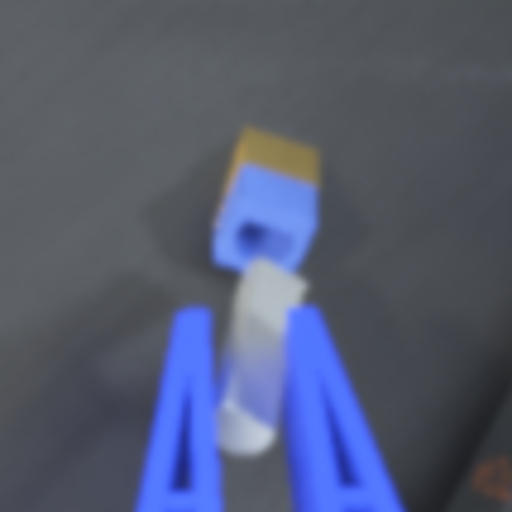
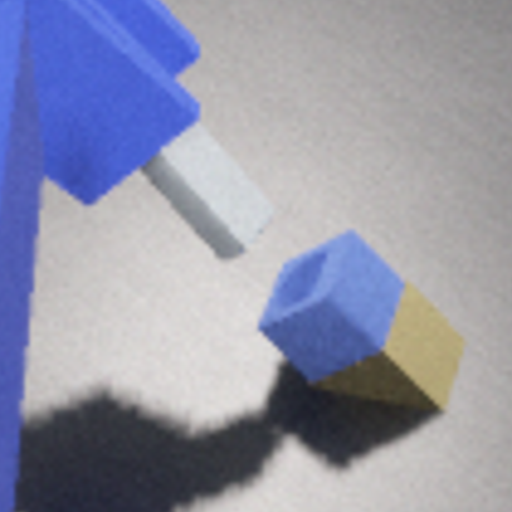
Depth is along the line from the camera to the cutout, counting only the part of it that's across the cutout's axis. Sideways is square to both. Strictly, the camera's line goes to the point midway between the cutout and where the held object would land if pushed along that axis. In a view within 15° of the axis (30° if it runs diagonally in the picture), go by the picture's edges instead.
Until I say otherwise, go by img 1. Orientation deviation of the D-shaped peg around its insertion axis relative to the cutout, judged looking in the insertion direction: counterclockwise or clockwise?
clockwise

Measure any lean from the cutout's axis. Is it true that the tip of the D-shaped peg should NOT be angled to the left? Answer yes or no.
no

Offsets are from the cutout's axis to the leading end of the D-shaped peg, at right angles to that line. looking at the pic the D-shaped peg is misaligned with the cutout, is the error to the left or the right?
to the right
